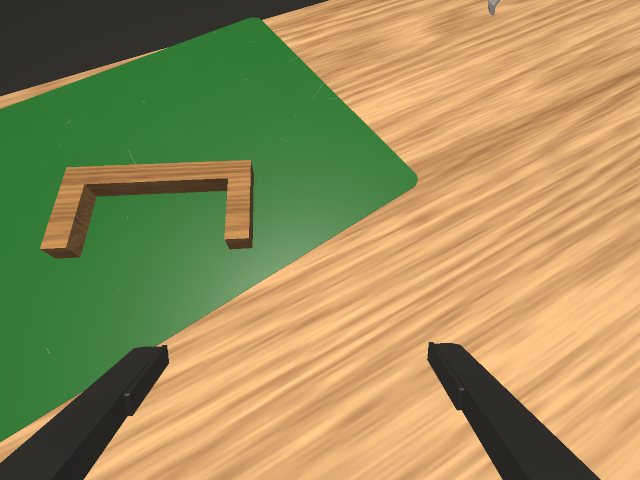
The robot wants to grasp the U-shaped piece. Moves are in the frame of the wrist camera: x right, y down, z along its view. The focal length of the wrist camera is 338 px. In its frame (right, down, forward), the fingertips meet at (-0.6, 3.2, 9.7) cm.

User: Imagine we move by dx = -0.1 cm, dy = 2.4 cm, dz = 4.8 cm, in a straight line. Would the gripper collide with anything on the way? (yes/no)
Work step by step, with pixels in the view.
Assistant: Path of the gripper's tip: (299, 352) to (303, 371)
Height above the table: 10.8 cm to 5.4 cm
Nothing is in the way.
Answer: no
